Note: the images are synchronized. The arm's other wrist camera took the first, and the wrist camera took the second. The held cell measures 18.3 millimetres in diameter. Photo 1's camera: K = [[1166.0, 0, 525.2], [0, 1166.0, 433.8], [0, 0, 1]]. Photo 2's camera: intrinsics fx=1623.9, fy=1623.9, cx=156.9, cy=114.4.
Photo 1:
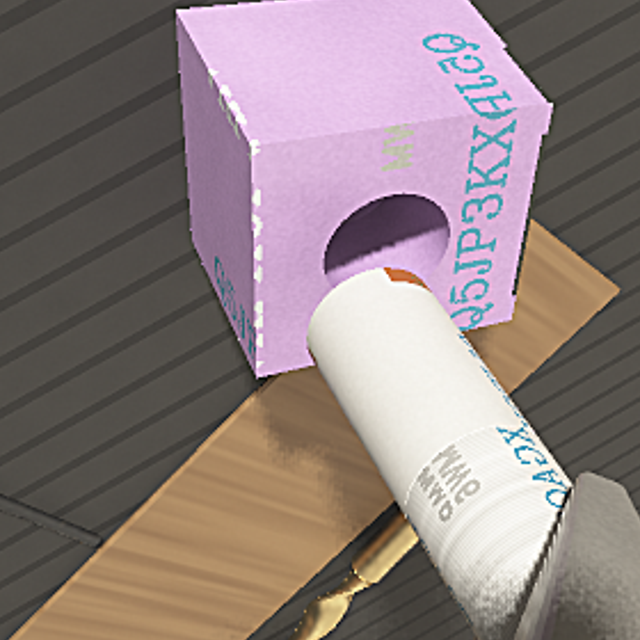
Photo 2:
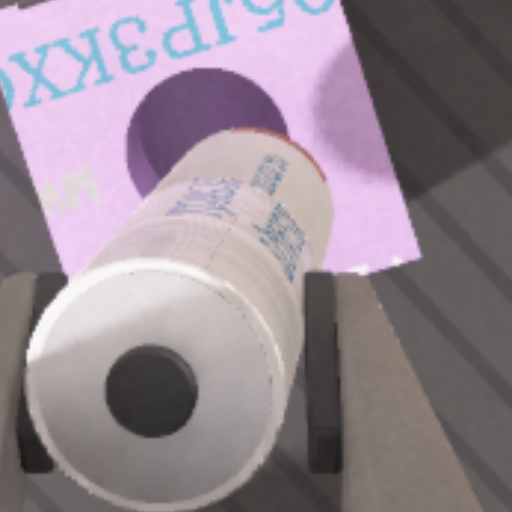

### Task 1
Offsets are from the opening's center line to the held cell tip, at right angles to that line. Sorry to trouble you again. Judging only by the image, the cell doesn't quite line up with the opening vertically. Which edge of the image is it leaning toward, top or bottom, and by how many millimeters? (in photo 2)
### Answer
Bottom, 5.1 mm

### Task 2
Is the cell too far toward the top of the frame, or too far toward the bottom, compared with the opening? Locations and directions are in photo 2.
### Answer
Too far toward the bottom

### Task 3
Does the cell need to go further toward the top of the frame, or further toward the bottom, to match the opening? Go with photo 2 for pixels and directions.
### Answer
Further toward the top

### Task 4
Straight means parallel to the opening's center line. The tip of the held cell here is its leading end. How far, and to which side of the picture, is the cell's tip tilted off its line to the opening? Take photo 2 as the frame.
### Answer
4.2° to the right

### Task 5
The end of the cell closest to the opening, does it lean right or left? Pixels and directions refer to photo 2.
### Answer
It leans right.

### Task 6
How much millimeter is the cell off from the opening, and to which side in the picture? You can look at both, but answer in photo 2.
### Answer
5.1 mm to the right

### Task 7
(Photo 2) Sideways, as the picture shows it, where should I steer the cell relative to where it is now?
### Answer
Further left

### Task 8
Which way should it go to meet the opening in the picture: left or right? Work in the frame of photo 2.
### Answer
Left
